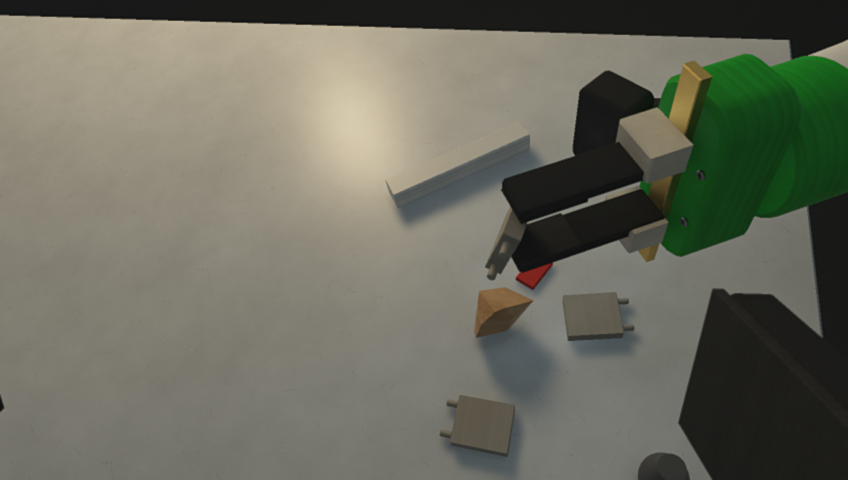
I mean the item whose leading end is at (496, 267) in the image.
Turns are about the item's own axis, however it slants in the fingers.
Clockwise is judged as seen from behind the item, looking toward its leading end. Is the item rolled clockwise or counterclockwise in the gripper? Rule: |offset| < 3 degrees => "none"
Counterclockwise
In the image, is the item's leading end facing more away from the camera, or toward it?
Toward
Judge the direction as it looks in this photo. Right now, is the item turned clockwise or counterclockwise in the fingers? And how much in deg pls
Clockwise, 18 degrees
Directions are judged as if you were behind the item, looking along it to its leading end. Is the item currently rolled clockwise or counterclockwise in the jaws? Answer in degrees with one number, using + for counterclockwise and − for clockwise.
18
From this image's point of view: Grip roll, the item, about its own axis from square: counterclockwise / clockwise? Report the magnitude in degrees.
Clockwise, 18 degrees
